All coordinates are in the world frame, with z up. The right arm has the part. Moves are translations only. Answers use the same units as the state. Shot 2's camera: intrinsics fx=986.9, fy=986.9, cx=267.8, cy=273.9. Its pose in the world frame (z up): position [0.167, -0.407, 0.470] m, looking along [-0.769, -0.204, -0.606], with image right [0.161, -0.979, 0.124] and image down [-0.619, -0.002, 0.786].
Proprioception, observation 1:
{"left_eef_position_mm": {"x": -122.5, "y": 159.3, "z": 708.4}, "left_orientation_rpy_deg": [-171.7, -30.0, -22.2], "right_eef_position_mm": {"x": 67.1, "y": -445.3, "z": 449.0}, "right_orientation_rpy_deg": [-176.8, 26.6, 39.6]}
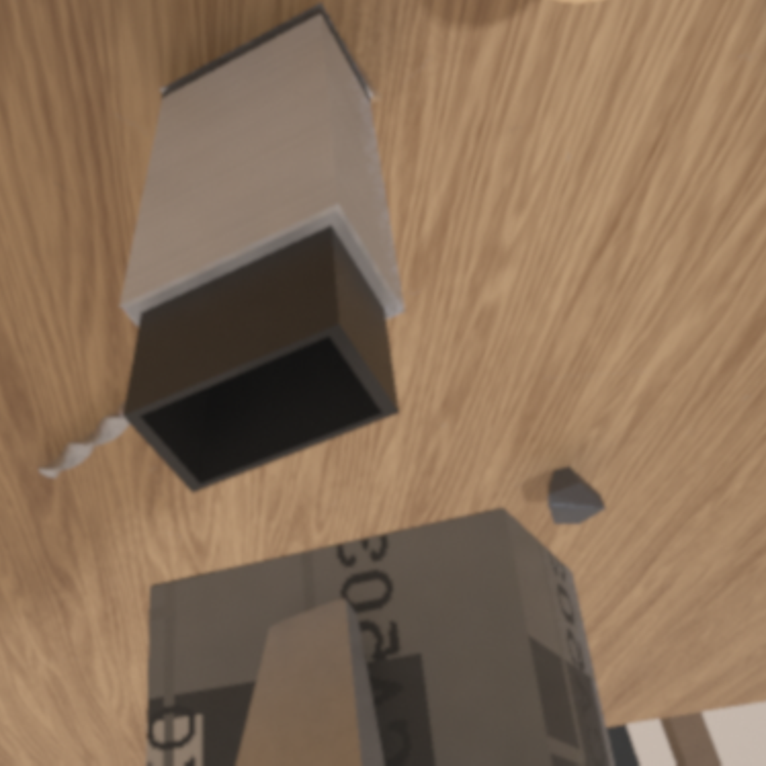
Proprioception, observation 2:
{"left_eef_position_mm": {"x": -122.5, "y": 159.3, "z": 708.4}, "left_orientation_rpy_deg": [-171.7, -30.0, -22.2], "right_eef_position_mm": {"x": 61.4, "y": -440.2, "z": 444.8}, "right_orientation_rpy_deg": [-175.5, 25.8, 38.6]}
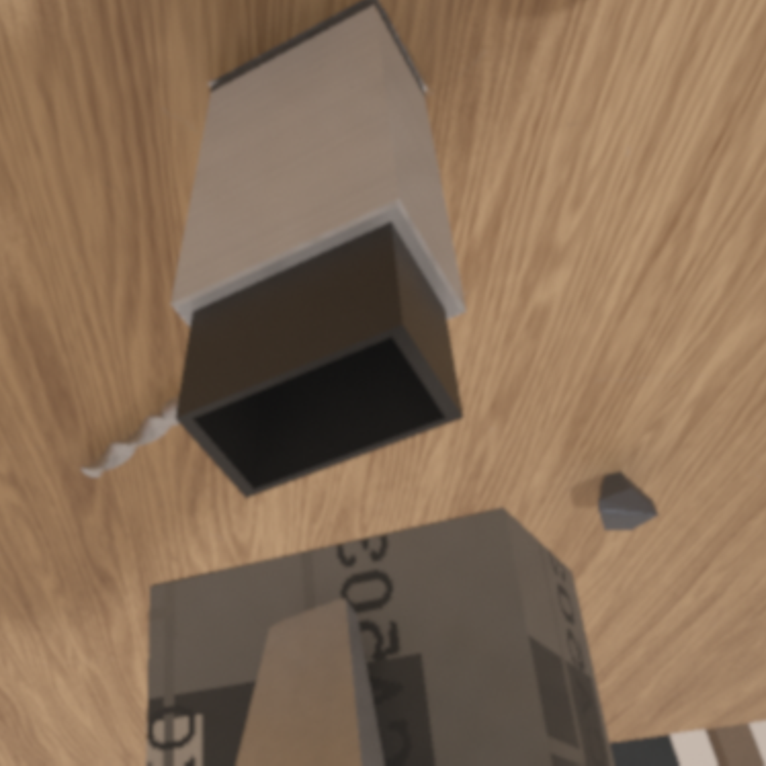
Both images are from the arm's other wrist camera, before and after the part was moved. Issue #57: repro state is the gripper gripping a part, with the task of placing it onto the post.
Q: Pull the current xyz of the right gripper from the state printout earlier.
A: {"x": 61.4, "y": -440.2, "z": 444.8}
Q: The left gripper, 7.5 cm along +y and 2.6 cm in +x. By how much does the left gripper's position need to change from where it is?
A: {"x": 26.0, "y": 75.0, "z": 0.0}
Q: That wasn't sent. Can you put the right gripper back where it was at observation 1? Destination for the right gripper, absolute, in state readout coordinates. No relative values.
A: {"x": 67.1, "y": -445.3, "z": 449.0}
